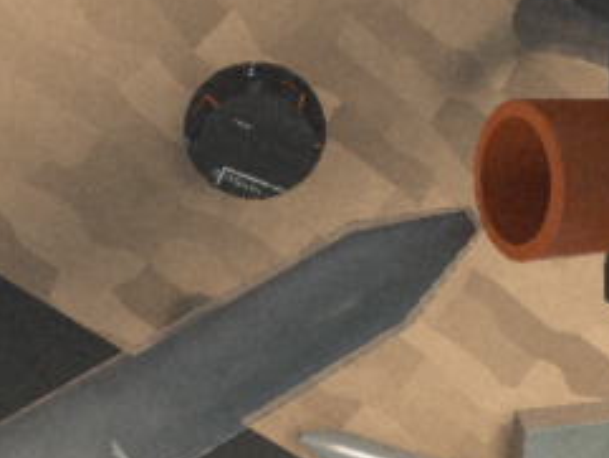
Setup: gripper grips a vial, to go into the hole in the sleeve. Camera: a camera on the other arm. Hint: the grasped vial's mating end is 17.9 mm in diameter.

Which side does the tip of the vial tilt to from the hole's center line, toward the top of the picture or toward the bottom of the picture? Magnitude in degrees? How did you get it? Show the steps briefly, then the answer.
Tip at (475, 217)
50 mm back along its center line: (165, 401)
If it were straight, that would be at (118, 245)
The difference has a component of 174.3 px toward the bottom of the picture
At about 7.8 px/mm, that's 174.3 / 7.8 = 22.3 mm
Its tail end leans asin(22.3 / 50) = 26° that way, so its tip points toward the top of the picture
Final answer: 26 degrees up
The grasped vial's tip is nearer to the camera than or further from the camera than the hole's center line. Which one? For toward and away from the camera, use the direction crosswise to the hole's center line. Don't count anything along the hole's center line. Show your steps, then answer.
Tip at (475, 217), hole at (513, 180)
Gap along the axis ≈ 1.7 mm
Pushed straight in, it lands at (484, 217)
Its miss has a component of 31.1 px further from the camera
Scale that way ≈ 3.54 px/mm
Offset = 31.1 / 3.54 = 8.8 mm
Final answer: Further
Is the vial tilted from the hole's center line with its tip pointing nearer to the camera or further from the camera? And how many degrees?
22 degrees nearer
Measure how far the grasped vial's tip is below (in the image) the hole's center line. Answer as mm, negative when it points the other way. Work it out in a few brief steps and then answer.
Tip at (475, 217), hole at (513, 180)
Gap along the axis ≈ 1.7 mm
Pushed straight in, it lands at (484, 217)
Its miss has a component of 34.7 px toward the bottom of the picture
Scale that way ≈ 6.69 px/mm
Offset = 34.7 / 6.69 = 5.2 mm
Final answer: +5.2
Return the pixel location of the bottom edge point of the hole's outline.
(517, 245)
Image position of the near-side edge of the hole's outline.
(550, 176)
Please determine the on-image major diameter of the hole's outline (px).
129
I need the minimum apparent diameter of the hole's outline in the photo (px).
70
